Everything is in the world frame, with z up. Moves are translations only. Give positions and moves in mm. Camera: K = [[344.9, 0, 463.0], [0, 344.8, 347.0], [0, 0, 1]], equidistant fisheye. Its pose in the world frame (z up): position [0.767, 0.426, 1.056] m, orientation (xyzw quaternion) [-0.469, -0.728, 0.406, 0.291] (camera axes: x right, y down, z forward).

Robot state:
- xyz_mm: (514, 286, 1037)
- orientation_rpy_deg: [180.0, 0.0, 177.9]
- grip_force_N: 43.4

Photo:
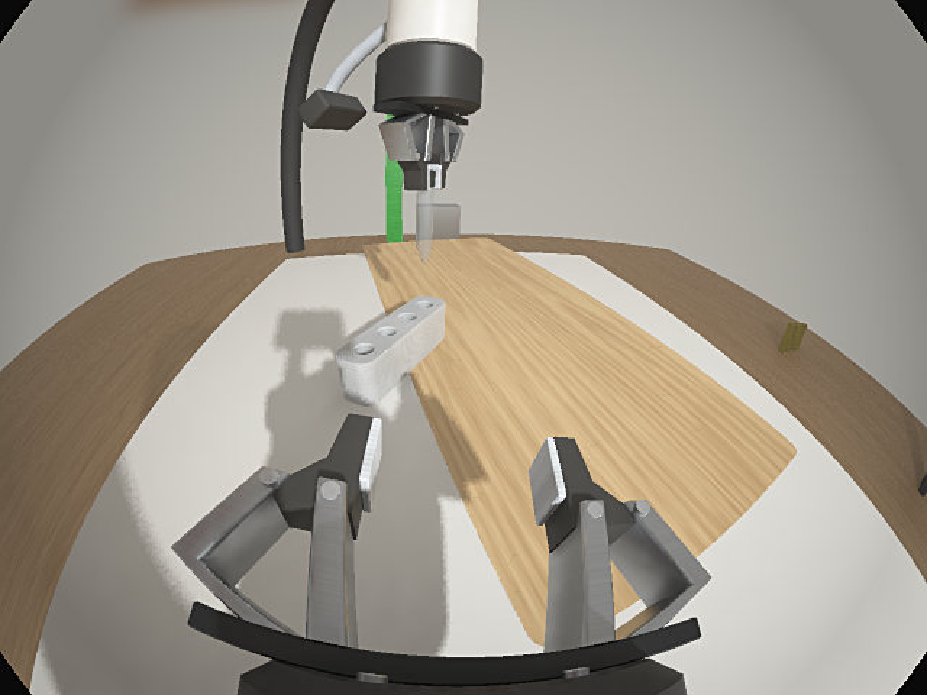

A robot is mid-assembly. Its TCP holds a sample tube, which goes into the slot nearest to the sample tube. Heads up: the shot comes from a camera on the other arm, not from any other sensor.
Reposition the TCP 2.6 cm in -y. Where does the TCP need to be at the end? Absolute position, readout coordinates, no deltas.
(514, 260, 1037)
